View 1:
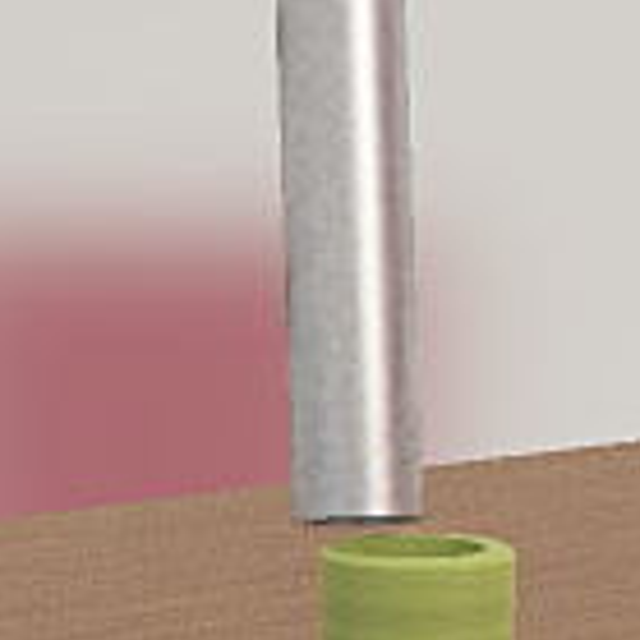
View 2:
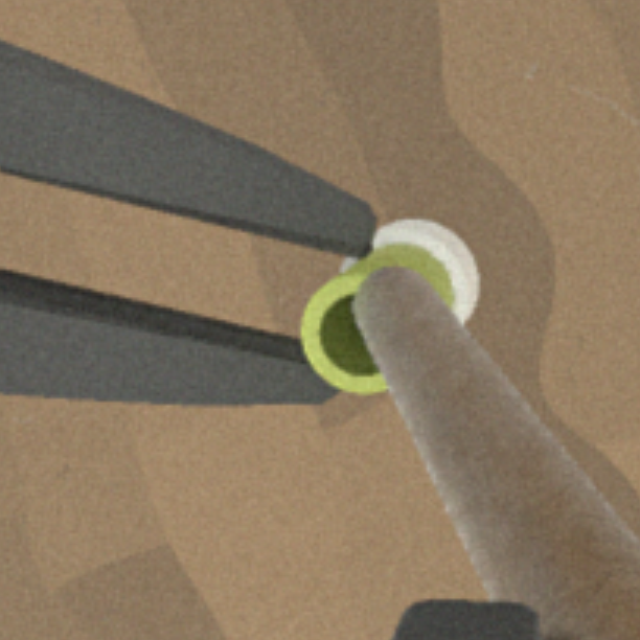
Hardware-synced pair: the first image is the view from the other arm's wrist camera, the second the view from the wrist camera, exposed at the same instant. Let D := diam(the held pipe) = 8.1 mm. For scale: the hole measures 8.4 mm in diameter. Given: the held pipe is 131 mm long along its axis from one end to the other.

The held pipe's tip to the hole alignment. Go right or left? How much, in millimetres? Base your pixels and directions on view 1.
right, 3.7 mm

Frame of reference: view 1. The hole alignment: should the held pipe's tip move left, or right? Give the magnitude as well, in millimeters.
right, 3.7 mm

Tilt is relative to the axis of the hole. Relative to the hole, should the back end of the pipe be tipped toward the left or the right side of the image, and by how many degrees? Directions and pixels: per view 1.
Toward the right side, 2 degrees

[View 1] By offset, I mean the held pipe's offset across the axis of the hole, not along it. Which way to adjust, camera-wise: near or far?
Near.

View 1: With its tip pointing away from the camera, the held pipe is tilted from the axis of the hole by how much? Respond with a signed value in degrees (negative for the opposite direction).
-13
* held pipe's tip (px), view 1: (358, 521)
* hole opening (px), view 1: (418, 546)
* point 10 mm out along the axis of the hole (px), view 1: (420, 381)
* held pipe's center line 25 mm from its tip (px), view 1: (344, 121)
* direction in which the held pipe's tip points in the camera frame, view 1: [0.04, 1.00, -0.01]
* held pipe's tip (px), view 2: (395, 307)
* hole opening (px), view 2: (361, 335)
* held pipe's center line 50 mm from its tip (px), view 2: (461, 411)
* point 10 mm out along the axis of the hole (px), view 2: (344, 352)
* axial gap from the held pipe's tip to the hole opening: 1.1 mm
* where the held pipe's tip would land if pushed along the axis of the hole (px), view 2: (397, 305)
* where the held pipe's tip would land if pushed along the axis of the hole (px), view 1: (358, 538)

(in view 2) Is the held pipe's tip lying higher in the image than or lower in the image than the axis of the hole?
higher

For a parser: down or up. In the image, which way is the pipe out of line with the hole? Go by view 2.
up
